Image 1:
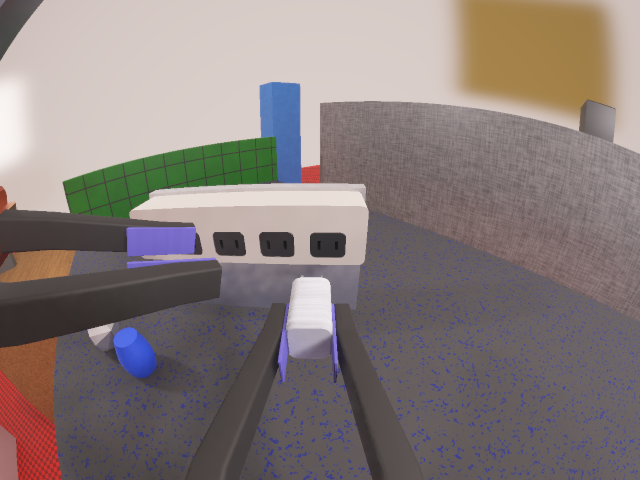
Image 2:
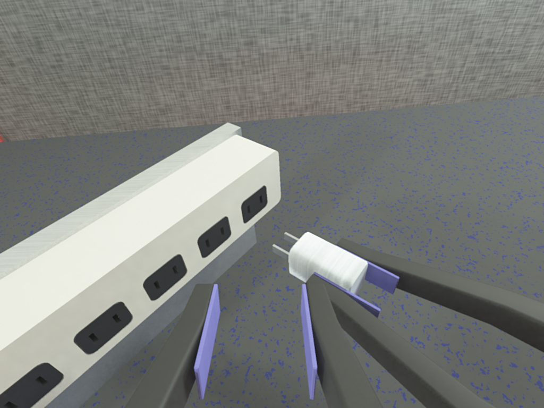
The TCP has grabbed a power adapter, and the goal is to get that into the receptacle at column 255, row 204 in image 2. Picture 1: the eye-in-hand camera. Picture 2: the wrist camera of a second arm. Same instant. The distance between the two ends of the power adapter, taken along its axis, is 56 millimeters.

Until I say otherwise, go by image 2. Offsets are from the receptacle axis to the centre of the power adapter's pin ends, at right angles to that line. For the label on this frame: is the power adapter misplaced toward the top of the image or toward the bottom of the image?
Bottom
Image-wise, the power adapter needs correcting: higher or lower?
Higher
